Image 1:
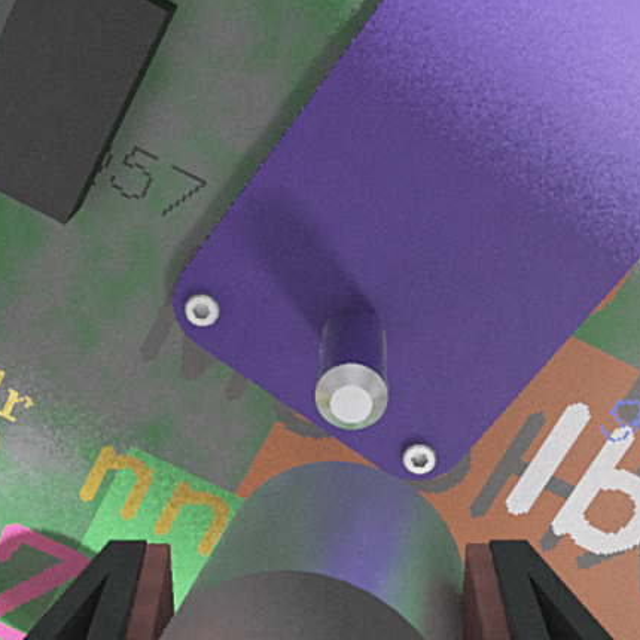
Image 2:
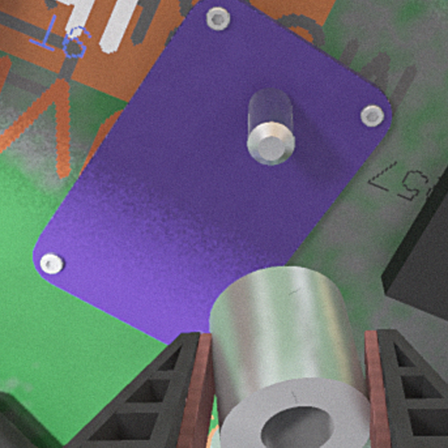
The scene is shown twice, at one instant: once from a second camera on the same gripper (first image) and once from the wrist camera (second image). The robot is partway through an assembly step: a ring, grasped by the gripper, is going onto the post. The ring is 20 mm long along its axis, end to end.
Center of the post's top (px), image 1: (351, 404)
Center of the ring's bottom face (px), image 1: (340, 580)
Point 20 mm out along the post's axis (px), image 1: (347, 492)
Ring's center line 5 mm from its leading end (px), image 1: (331, 609)
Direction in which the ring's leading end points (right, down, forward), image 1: [0.16, -0.10, 0.98]
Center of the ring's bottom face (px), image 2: (277, 315)
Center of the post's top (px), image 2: (271, 148)
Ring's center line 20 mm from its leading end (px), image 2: (297, 428)
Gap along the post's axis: 44.1 mm
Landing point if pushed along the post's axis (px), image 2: (273, 180)
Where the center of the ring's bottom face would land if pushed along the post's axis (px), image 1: (350, 353)

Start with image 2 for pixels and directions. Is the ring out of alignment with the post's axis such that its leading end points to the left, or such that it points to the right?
Left

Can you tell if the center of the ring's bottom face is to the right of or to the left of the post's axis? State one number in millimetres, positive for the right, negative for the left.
0.2

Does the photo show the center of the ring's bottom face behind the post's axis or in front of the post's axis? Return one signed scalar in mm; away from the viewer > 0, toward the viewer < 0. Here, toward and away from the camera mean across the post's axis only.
6.9

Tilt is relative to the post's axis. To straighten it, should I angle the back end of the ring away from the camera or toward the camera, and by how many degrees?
Toward the camera, 11.0 degrees

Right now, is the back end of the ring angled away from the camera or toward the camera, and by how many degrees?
Away from the camera, 11.0 degrees
